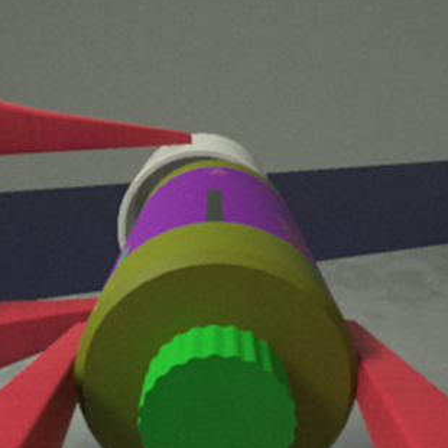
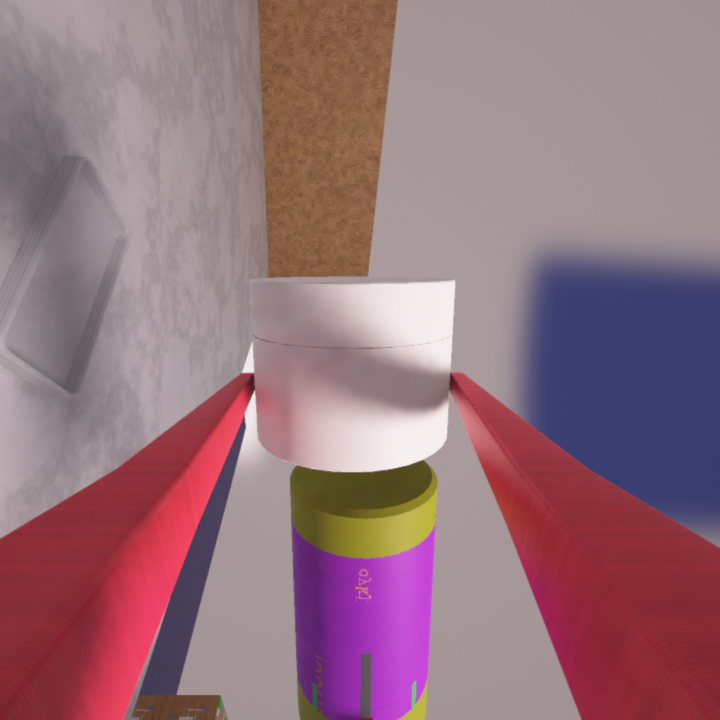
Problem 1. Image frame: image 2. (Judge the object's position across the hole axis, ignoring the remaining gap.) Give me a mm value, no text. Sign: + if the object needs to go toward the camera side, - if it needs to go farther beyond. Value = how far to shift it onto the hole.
6
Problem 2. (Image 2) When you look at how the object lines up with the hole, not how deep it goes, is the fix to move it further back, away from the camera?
No
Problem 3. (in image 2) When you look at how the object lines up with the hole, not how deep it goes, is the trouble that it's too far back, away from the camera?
Yes
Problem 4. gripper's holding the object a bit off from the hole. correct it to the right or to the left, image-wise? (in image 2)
to the left
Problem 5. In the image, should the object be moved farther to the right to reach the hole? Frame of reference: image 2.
No
